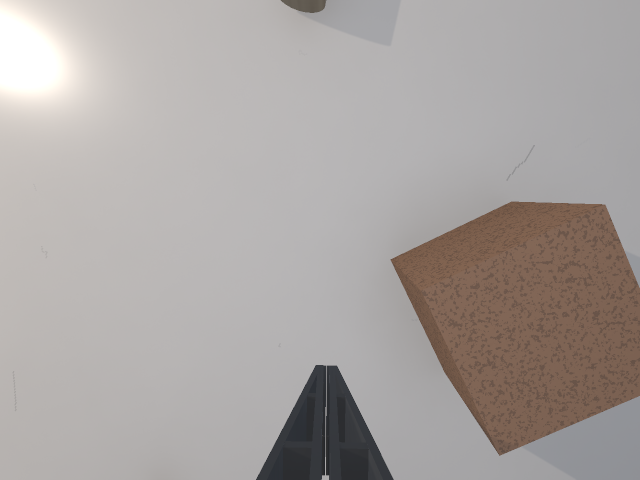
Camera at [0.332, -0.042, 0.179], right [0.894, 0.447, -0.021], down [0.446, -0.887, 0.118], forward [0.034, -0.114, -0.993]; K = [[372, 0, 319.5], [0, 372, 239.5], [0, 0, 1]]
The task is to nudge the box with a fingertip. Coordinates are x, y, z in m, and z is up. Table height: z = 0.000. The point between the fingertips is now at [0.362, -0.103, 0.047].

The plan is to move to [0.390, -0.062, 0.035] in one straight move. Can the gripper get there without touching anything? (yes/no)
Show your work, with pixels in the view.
Path of the gripper's tip: [326, 379] to [436, 306]
Height above the table: 0.047 m to 0.035 m
After 0.037 m, a finger hits the box at [440, 326].
Answer: no
